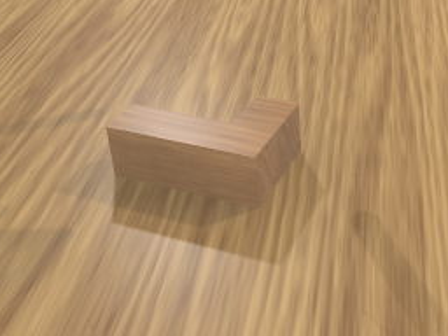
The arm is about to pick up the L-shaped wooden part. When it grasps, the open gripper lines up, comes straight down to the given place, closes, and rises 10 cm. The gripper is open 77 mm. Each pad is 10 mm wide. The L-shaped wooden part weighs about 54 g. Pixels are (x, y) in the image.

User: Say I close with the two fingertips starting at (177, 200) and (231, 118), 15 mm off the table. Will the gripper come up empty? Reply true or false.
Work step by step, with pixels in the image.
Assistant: Way in: clear.
The fingers overlap it by 16 mm from their tips.
Width at the pads: 24 mm
Once gripped, the pads press on it about 5° from head-on.
Weight: about 54 g
Center of mass: (213, 149), 7 mm horizontally from the middle of where it's gripped
The pads can hold that.
Answer: false
